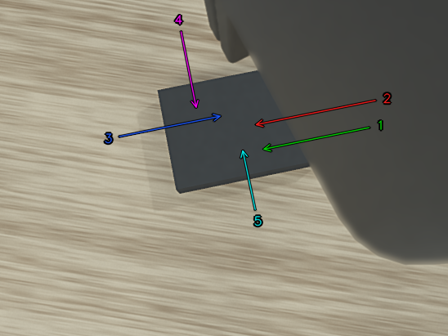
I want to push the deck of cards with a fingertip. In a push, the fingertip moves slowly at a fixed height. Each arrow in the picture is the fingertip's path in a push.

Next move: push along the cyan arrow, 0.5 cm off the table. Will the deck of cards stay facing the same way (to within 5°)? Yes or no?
Yes

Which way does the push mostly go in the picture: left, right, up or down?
up

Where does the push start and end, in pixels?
From (255, 209) to (242, 150)
